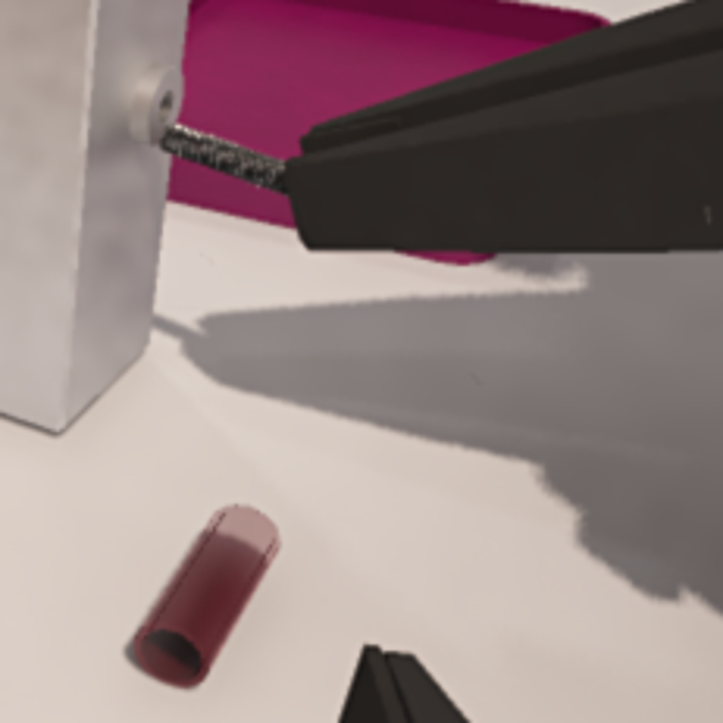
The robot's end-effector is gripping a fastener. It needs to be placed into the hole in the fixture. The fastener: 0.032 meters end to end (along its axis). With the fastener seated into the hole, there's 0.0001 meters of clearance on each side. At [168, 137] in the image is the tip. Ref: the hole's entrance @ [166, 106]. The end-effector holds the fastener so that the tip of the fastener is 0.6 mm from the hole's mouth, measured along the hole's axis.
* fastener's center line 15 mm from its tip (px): [245, 164]
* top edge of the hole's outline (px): [170, 90]
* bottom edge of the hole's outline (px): [161, 123]
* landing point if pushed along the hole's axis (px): [164, 136]

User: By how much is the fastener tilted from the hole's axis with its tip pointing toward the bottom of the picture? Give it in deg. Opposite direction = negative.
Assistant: -5

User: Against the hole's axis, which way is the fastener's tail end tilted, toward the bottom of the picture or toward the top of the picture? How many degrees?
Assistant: down, 5 deg

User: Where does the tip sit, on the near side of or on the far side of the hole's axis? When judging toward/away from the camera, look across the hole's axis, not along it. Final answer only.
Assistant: far side

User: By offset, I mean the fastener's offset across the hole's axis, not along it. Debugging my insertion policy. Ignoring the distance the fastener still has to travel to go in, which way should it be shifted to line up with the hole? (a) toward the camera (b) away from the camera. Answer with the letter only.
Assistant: a

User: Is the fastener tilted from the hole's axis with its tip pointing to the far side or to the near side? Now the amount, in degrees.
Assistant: far side, 10 deg

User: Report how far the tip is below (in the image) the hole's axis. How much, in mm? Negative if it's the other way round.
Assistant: 4.5

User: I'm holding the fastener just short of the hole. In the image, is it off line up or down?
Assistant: down
